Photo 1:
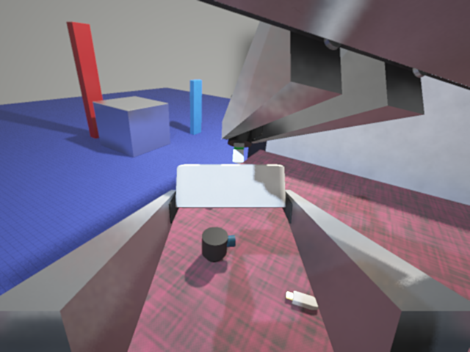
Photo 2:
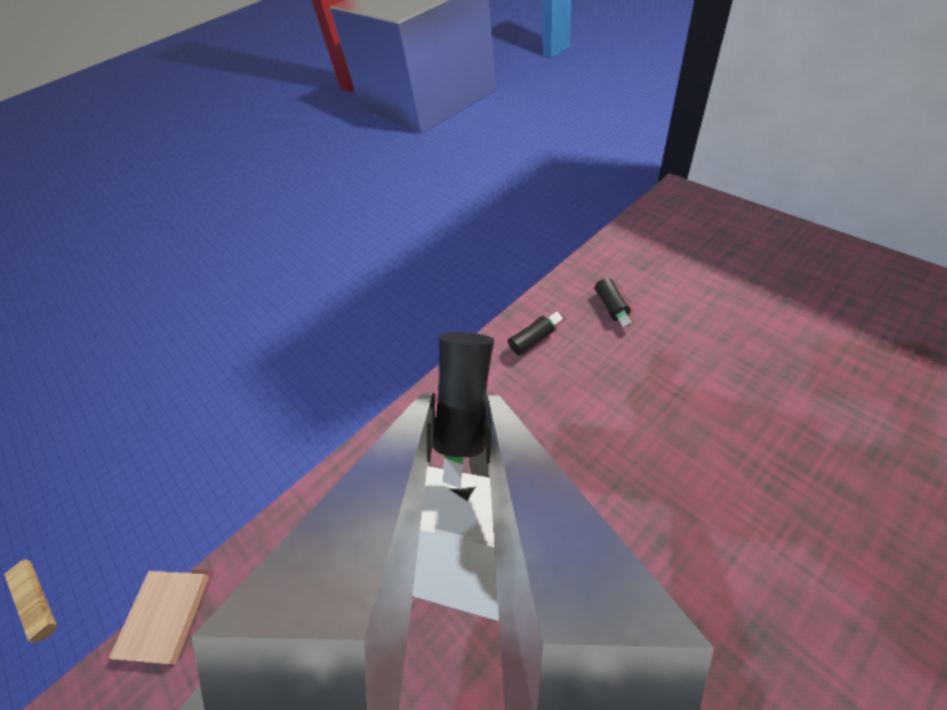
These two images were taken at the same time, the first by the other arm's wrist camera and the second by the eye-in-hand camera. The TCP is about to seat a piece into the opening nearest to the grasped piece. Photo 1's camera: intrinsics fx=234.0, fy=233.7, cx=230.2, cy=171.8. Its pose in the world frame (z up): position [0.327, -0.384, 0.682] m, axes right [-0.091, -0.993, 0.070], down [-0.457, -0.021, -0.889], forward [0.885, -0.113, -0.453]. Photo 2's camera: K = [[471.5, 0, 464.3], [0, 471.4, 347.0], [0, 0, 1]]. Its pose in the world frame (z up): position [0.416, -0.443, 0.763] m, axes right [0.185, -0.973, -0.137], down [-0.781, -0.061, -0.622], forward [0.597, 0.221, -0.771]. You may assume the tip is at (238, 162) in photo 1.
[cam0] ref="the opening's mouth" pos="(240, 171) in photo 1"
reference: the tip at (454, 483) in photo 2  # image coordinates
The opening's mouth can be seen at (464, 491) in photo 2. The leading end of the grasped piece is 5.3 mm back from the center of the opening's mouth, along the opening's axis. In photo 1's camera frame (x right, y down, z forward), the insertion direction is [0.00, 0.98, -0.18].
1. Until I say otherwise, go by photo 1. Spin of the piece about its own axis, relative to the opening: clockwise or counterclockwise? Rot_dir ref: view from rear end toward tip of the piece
Counterclockwise
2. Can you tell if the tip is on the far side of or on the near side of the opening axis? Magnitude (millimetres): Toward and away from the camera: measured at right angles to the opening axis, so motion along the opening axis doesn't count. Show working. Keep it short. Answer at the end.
Photo 1: tip at (238, 162), opening at (240, 171)
Photo 2: tip at (454, 483), opening at (464, 491)
Let g be the gap along the axis, d the offset away from photo 1's camera, and s the offset to the right in photo 1
s ≈ -1.6 mm
In photo 1 it looks 6.0 mm out along the axis: 0.98 g - 0.18 d = 6.0
In photo 2 it looks 2.8 mm out along the axis: 0.85 g + 0.48 d - 0.2 s = 2.8
Solving: g = 5.3 mm, d = -4.3 mm
Answer: Near side, 4.3 mm
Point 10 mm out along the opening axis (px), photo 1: (240, 157)
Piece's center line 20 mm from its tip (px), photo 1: (240, 135)
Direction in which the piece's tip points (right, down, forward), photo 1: [-0.07, 0.98, -0.21]
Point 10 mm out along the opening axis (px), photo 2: (464, 465)
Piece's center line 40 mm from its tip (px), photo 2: (464, 368)
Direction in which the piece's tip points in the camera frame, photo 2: [-0.08, 0.97, 0.24]
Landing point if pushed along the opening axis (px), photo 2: (454, 497)
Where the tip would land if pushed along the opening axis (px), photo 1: (238, 170)
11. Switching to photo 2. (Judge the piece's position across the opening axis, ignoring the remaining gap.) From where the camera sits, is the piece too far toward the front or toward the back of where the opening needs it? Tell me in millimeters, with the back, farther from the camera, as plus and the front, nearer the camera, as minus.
-3.3 mm
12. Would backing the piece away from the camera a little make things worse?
No
